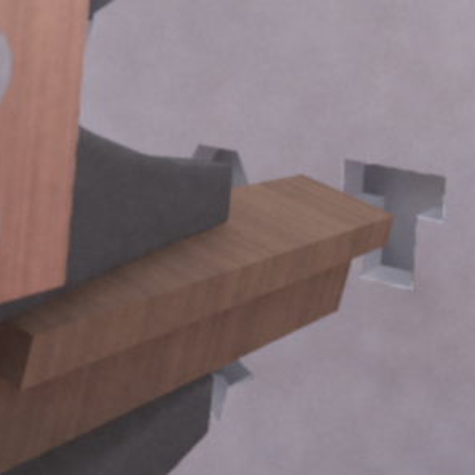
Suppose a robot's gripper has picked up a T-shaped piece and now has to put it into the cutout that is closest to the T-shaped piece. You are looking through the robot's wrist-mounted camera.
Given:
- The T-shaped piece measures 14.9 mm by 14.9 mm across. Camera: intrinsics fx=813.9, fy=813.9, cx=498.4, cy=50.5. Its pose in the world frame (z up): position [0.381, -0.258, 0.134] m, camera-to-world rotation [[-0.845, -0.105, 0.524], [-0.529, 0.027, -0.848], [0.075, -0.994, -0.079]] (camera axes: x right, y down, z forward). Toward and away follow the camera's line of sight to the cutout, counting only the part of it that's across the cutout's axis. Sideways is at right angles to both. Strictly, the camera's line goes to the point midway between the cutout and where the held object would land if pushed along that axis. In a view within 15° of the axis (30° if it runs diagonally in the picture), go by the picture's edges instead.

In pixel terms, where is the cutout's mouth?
(388, 225)
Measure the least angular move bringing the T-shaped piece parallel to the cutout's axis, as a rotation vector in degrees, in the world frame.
[-3, -1, 0]
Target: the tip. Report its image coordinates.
(332, 247)
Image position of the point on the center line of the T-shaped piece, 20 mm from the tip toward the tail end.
(226, 285)
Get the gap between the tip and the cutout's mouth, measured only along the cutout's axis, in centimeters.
1.40
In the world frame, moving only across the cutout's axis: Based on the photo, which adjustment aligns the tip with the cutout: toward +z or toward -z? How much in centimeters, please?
0.05 cm -z
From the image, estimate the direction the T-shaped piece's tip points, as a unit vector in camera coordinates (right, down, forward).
[0.39, 0.02, 0.92]
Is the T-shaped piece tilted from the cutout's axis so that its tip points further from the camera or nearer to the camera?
Further
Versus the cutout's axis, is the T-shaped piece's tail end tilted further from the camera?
No
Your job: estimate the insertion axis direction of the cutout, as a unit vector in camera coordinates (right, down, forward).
[0.39, -0.04, 0.92]
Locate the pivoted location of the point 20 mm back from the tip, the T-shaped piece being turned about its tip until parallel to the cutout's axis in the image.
(225, 296)
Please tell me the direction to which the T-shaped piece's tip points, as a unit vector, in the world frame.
[0.15, -0.99, -0.06]
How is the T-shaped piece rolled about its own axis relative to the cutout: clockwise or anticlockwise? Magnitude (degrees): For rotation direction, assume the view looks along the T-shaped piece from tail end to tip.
11.4° clockwise
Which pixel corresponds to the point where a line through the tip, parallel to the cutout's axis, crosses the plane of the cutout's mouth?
(387, 222)
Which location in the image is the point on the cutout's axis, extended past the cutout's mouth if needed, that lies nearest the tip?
(333, 251)
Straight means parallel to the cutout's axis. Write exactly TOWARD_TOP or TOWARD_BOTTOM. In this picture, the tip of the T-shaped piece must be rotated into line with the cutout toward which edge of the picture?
TOWARD_TOP
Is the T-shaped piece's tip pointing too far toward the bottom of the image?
Yes
